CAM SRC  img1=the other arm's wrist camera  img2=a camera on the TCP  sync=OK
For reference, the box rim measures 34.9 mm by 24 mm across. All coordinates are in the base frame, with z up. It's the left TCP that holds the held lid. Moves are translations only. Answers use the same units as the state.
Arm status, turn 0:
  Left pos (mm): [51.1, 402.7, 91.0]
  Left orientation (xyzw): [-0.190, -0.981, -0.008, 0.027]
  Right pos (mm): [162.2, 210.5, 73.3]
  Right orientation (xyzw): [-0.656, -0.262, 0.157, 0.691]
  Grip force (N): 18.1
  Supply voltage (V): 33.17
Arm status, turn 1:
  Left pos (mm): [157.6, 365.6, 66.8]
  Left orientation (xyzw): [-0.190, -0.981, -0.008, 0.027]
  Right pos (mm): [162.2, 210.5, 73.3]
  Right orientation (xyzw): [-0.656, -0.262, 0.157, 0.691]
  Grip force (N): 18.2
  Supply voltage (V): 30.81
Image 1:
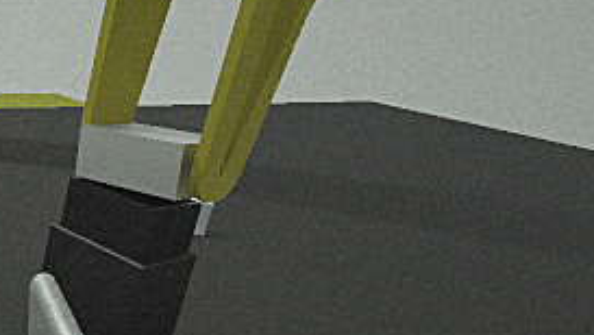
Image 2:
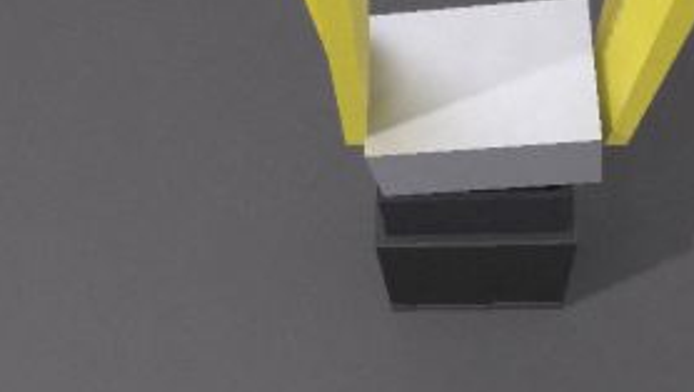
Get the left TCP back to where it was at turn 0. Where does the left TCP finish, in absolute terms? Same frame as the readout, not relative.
[51.1, 402.7, 91.0]
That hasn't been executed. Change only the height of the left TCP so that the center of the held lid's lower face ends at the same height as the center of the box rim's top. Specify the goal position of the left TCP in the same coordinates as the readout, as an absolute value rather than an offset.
[157.6, 365.6, 64.5]
